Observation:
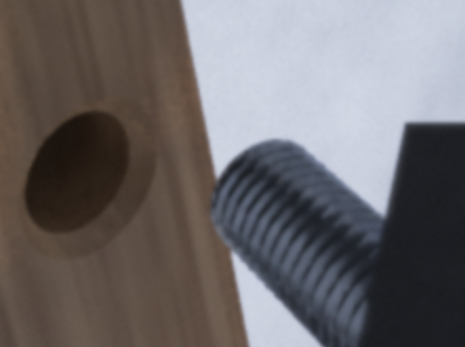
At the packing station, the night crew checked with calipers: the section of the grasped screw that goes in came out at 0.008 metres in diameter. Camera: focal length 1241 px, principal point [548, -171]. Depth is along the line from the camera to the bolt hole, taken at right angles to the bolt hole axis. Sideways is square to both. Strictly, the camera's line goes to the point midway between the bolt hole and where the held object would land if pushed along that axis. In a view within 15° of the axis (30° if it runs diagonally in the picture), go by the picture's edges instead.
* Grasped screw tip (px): [260, 190]
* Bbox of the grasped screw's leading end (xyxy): [208, 137, 310, 242]
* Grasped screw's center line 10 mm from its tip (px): [335, 261]
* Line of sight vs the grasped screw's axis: 40°
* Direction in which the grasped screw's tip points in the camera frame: [-0.64, -0.23, 0.74]
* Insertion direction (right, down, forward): [-0.84, -0.16, 0.51]
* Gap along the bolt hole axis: 10 mm
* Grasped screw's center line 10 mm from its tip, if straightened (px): [373, 237]
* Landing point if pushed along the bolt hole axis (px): [164, 149]
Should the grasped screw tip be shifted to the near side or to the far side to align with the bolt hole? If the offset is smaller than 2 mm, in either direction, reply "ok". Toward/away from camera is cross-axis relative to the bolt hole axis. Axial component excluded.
Near side
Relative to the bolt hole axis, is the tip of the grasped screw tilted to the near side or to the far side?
Far side
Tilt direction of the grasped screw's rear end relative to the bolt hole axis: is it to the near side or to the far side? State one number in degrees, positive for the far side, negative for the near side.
-13
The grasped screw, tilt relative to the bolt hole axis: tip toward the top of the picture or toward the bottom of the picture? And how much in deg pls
13° up
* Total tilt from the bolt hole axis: 18°
